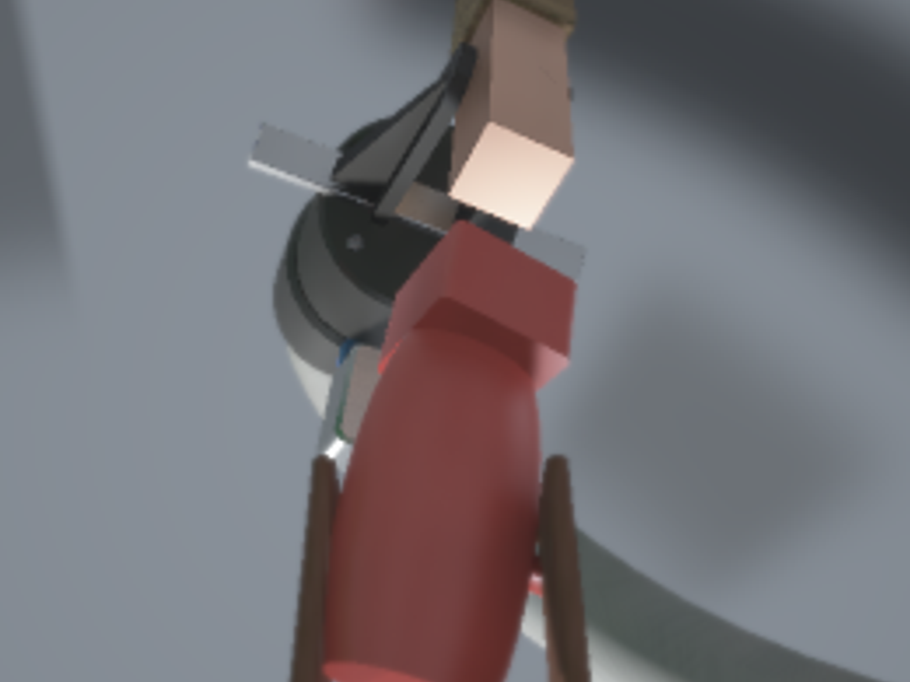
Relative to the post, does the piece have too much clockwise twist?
Yes.
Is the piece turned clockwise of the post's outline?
Yes.
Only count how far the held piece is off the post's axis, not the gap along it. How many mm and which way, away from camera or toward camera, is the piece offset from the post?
2.3 mm toward the camera.
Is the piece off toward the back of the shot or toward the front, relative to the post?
Toward the front
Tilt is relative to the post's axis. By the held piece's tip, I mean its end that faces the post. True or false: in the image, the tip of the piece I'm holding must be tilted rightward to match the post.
False
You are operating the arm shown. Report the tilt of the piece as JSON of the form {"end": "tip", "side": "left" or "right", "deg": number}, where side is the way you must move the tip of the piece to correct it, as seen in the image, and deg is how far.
{"end": "tip", "side": "left", "deg": 6}
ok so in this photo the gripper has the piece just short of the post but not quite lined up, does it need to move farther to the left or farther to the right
farther to the right
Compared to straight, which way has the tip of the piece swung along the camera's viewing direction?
Toward the camera
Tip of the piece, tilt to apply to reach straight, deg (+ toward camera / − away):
-6°
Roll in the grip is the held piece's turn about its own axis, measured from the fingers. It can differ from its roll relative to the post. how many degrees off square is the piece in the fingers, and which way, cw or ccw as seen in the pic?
29° cw
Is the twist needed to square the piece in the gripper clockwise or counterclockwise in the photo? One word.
counterclockwise
